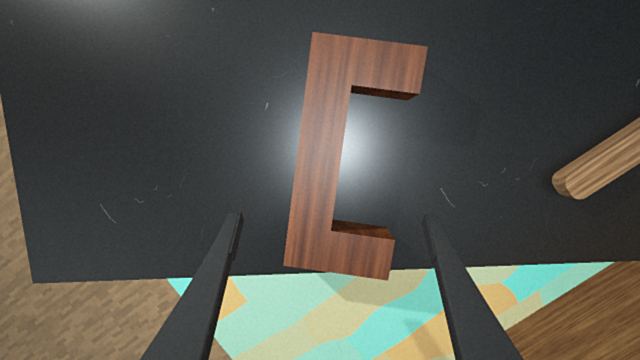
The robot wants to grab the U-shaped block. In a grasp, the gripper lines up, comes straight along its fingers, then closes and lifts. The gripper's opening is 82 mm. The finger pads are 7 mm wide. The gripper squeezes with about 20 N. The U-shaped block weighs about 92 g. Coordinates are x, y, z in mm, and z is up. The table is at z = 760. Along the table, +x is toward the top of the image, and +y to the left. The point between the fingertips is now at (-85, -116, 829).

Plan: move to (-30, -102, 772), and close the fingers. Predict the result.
It's held firmly, and lifts cleanly.

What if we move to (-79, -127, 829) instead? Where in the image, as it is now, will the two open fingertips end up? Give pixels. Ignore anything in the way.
(266, 201) and (449, 203)

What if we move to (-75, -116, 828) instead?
(242, 194) and (423, 195)

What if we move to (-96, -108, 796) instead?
(246, 220) and (391, 222)

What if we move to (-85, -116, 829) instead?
(242, 214) and (423, 216)

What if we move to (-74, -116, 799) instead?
(257, 182) and (408, 183)

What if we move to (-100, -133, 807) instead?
(286, 233) and (443, 235)

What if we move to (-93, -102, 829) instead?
(213, 230) and (390, 233)
